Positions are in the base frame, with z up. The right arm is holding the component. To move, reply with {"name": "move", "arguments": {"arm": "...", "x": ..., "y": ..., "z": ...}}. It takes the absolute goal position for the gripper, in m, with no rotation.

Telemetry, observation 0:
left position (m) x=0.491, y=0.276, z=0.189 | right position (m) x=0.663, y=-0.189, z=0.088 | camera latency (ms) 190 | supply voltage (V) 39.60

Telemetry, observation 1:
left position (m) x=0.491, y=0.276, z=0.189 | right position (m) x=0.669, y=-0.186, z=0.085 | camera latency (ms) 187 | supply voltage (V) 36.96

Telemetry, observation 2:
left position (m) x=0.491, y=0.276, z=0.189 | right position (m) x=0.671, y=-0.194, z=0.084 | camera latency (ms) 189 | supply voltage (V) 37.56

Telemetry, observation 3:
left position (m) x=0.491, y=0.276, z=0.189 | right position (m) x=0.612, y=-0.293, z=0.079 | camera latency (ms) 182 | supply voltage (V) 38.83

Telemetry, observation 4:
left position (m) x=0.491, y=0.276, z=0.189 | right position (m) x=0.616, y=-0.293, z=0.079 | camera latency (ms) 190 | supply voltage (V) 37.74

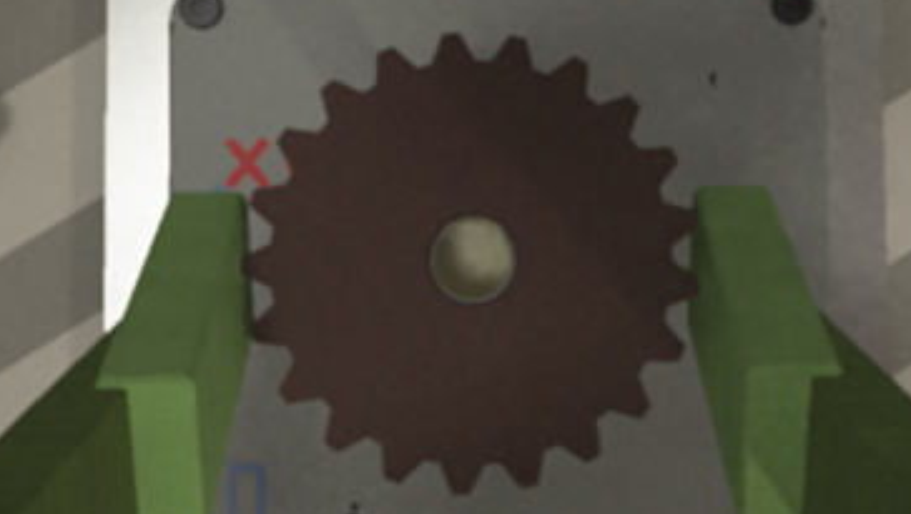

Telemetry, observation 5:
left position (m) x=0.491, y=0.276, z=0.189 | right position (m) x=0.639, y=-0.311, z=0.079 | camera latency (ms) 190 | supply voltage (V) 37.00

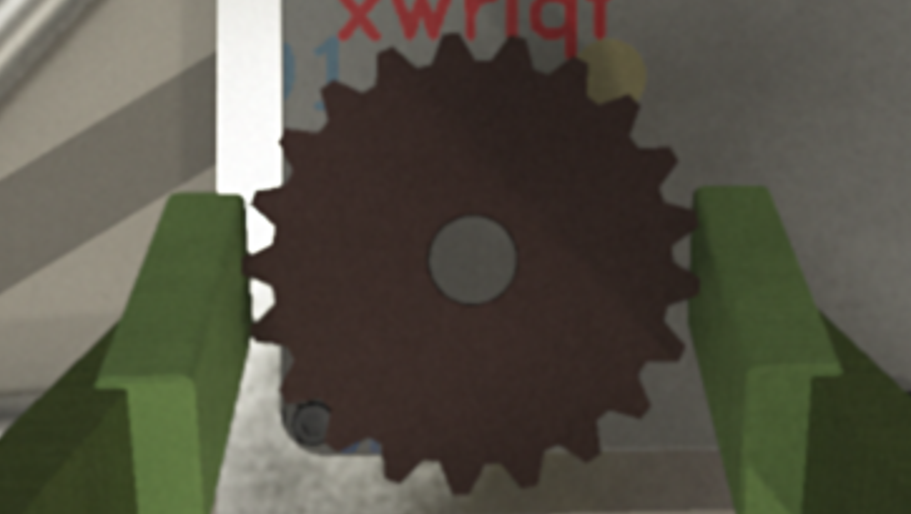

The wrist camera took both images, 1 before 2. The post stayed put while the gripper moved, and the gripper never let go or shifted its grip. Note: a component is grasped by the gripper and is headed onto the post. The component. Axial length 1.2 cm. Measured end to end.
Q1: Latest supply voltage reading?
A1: 37.00 V
